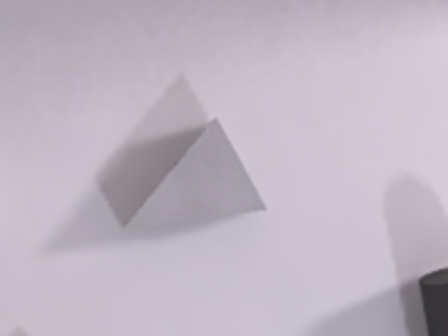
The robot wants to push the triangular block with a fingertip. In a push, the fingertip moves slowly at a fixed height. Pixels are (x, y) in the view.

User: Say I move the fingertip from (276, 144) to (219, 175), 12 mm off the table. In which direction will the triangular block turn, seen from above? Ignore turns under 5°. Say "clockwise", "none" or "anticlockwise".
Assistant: none
